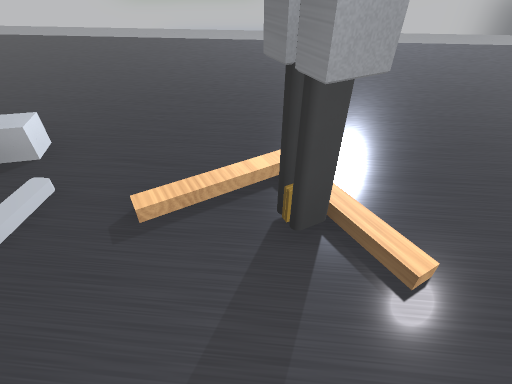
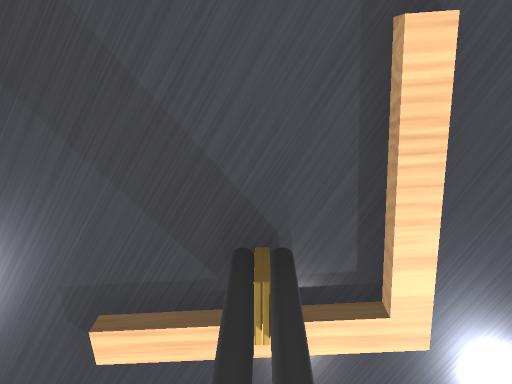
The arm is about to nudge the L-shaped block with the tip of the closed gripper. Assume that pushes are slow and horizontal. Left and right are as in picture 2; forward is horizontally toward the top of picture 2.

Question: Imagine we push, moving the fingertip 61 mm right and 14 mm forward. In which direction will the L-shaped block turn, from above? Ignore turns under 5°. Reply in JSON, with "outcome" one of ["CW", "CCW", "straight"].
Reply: {"outcome": "straight"}

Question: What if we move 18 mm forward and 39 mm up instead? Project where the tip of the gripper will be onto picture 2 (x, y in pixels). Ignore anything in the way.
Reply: (262, 295)

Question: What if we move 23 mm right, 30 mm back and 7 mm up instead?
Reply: (325, 356)
